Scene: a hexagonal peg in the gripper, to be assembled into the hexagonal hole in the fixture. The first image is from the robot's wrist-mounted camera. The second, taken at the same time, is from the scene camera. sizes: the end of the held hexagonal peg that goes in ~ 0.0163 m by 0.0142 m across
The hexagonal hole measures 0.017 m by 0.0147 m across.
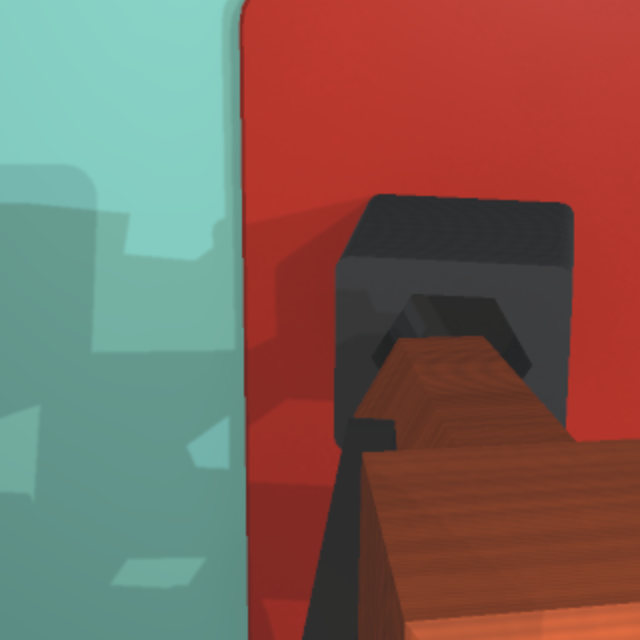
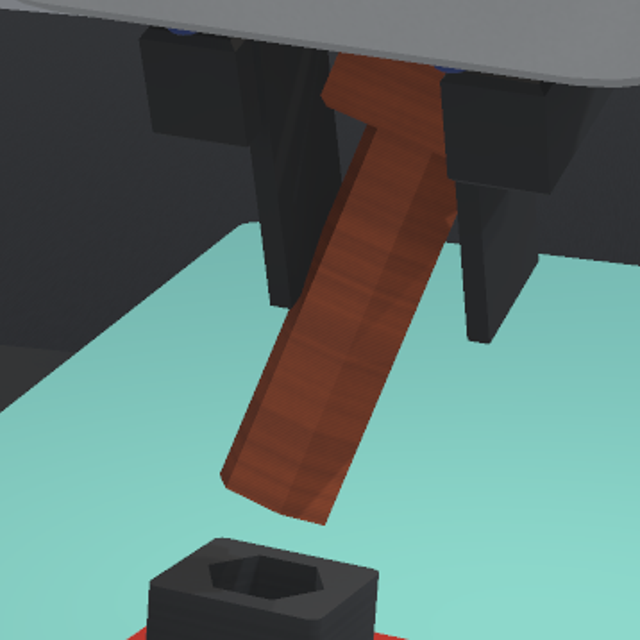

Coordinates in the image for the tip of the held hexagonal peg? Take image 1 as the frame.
(439, 411)
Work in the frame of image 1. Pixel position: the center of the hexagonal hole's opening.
(451, 361)
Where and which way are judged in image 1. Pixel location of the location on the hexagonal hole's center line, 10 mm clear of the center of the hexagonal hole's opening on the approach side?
(440, 409)
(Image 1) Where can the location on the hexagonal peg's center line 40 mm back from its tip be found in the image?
(525, 570)
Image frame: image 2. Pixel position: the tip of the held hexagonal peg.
(271, 500)
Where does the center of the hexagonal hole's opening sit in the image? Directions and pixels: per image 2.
(265, 577)
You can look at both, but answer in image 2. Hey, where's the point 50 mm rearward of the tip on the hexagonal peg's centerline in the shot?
(418, 152)
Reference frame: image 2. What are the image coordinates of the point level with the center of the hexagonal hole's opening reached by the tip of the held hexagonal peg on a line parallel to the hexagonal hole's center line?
(266, 576)
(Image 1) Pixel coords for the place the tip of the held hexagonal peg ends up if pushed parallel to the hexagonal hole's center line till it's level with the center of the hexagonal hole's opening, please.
(451, 359)
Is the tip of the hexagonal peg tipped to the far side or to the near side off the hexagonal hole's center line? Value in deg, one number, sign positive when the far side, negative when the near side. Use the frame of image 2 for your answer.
-9
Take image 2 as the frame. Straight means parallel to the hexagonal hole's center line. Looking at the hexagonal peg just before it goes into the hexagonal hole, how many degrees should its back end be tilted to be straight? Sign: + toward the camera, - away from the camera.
+9°
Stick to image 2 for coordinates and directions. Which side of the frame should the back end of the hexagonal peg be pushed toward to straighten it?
Left
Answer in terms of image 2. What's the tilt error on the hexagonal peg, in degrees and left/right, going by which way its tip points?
19° left
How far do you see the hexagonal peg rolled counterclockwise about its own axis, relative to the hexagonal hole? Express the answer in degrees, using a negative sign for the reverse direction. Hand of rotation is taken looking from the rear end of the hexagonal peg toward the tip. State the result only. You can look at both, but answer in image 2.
0
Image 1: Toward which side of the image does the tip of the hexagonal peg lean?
Left
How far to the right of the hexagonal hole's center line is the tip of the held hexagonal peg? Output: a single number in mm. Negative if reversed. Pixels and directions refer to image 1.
-0.1
